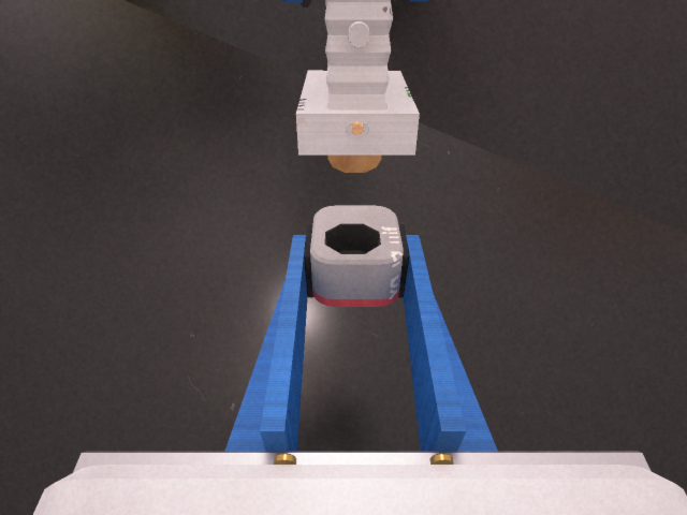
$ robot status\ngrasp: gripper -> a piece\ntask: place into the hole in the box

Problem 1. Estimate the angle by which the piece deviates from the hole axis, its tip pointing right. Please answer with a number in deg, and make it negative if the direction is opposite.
0

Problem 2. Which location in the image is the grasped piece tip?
(354, 163)

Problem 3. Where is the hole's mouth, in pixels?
(352, 238)

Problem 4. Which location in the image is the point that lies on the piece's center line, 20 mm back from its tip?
(355, 94)

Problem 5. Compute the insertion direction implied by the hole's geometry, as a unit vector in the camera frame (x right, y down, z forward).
[0.00, 0.81, 0.59]

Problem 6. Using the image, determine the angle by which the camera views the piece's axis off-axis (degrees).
66

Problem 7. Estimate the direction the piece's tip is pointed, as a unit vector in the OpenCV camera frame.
[0.00, 0.81, 0.59]

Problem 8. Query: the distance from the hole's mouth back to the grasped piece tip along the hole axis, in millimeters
26.6

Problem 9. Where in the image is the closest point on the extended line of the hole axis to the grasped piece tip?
(353, 163)

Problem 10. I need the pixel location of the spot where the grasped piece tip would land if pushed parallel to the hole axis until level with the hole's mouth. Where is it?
(353, 238)
